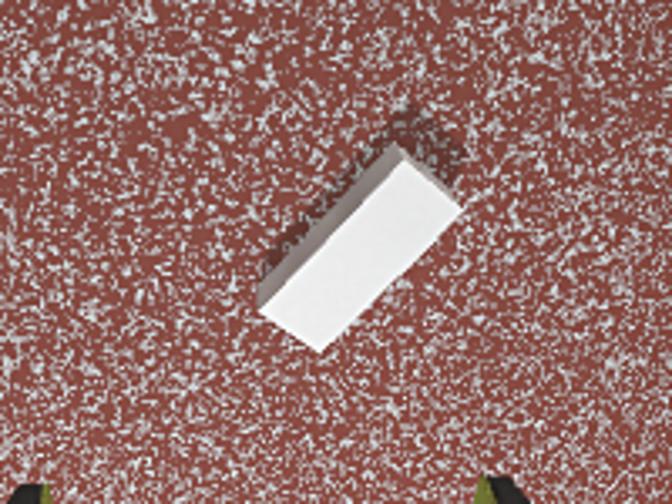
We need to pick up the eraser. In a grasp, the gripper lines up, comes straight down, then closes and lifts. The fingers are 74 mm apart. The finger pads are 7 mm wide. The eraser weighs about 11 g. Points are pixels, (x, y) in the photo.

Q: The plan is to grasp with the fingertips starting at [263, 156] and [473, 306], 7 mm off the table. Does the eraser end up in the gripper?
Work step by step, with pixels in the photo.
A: Way in: clear.
The fingers overlap it by 5 mm from their tips.
Width at the pads: 21 mm
Once gripped, the pads press on it head-on.
Weight: about 11 g
Center of mass: [356, 251], 7 mm horizontally from the middle of where it's gripped
The pads can hold that.
Answer: Yes.
